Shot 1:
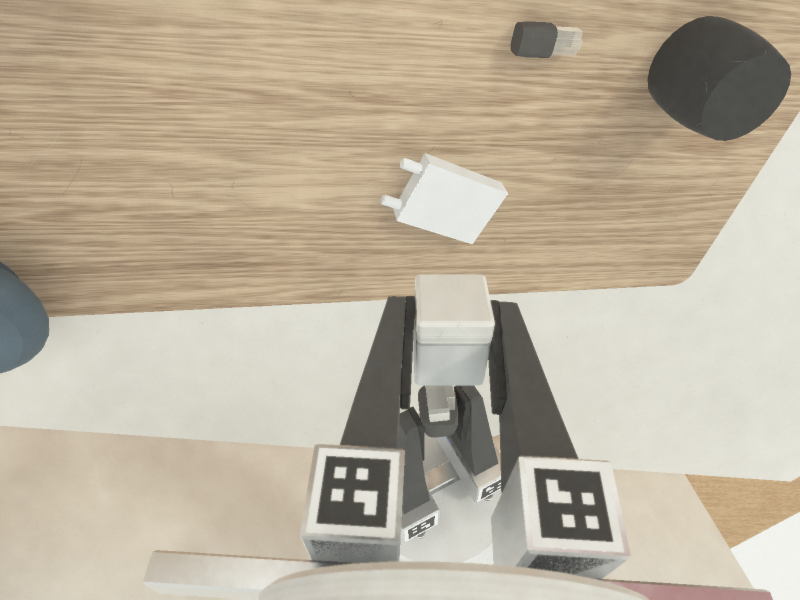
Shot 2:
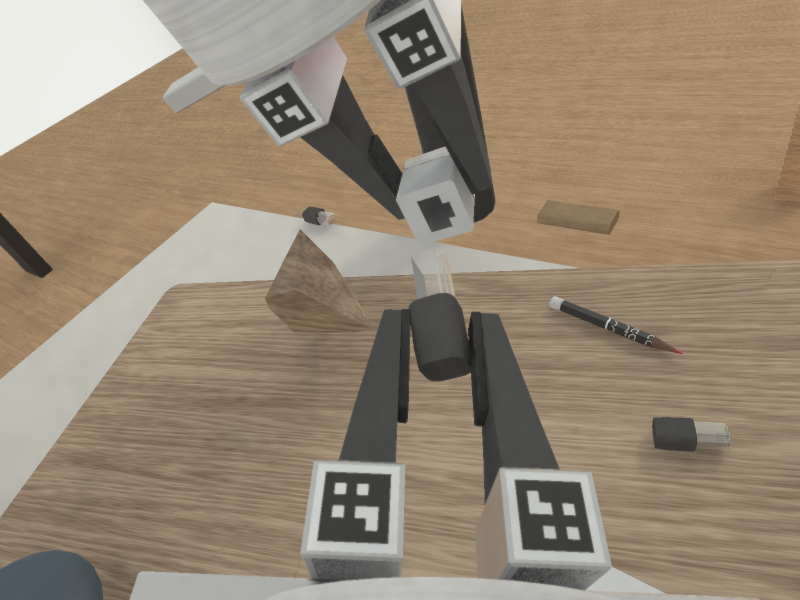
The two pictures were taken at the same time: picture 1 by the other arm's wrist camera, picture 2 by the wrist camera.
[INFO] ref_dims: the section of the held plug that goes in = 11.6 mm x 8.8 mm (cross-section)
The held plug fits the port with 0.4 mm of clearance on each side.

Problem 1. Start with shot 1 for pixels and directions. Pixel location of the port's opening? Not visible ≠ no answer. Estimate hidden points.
(446, 357)

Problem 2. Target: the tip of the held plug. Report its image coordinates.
(436, 391)

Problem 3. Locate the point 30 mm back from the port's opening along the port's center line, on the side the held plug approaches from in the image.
(440, 418)

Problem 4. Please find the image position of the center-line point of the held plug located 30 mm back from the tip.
(438, 415)

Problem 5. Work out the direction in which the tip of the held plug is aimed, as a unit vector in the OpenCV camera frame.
[-0.09, -0.46, -0.89]

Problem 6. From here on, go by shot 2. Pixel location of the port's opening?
(434, 214)

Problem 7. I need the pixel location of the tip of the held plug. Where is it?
(428, 262)

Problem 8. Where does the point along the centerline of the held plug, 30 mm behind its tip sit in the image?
(443, 357)

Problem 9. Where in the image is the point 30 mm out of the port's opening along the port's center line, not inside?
(425, 277)

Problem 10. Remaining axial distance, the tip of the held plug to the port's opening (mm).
19.8 mm

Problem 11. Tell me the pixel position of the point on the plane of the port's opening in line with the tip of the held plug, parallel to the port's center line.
(434, 223)

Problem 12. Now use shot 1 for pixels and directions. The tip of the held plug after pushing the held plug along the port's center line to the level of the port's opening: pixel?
(440, 349)

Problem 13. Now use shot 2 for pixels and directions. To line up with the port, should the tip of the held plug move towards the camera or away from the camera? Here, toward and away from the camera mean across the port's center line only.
Towards

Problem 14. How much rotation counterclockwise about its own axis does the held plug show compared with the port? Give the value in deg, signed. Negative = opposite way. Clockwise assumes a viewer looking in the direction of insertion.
-3.7

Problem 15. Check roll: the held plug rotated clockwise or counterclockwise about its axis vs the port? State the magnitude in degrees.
Clockwise, 3.7 degrees

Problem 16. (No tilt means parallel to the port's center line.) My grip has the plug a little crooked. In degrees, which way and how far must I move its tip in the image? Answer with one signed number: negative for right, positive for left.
-14.6°

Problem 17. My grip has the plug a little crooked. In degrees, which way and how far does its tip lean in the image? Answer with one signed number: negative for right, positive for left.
14.6°

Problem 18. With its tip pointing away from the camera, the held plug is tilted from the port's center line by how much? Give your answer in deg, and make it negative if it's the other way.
-15.1

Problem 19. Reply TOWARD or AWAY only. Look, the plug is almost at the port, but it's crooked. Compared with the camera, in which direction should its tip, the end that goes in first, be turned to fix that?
AWAY
